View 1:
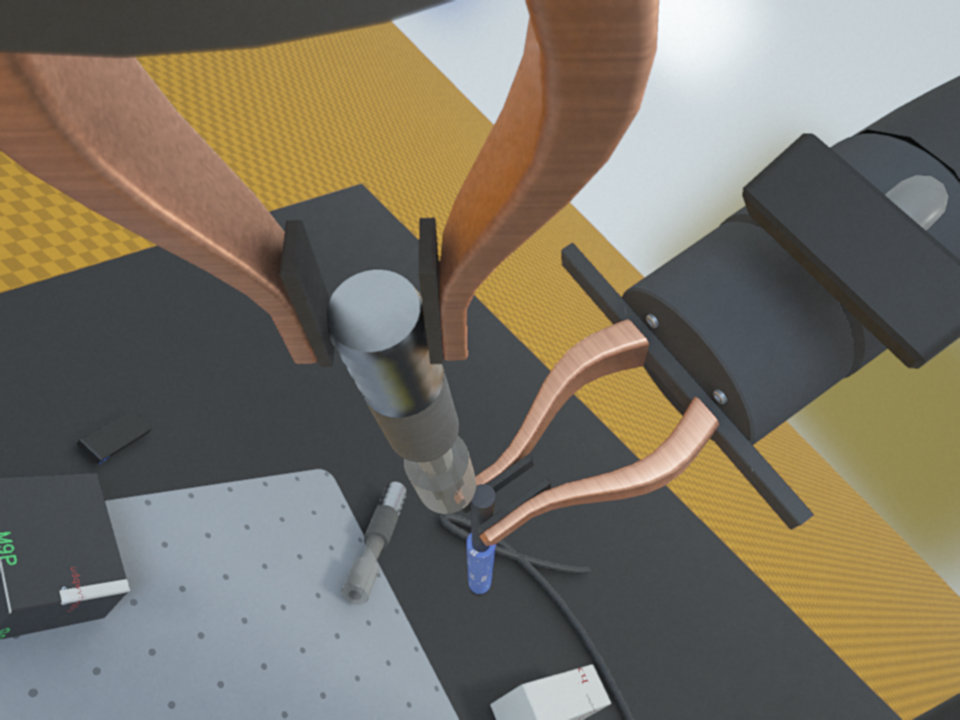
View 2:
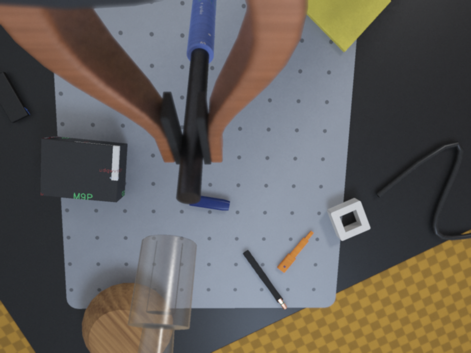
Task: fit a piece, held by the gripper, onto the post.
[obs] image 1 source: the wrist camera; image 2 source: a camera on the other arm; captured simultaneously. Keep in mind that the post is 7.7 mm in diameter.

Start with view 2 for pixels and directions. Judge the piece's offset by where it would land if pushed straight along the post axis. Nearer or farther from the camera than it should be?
farther

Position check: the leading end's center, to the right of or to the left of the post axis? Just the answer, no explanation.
Left

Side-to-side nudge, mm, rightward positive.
4.5 mm

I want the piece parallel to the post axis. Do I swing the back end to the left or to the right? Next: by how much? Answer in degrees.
1° right

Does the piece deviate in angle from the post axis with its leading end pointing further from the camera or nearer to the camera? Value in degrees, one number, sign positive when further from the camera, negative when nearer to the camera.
-5

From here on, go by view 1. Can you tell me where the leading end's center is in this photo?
[447, 484]

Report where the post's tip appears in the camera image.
[482, 495]

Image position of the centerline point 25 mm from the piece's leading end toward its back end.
[436, 459]

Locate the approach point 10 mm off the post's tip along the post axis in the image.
[483, 486]

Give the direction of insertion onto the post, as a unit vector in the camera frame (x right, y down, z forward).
[-0.01, 0.44, 0.90]

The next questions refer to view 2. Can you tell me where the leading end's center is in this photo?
[169, 243]

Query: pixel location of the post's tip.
[188, 198]

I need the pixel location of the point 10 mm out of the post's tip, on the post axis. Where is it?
[186, 227]

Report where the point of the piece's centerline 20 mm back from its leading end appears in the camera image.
[161, 309]

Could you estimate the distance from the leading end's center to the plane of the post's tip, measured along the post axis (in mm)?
11.4

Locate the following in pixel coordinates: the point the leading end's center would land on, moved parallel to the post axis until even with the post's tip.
[173, 211]

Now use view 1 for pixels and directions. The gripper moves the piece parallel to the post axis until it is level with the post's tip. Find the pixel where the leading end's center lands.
[448, 495]
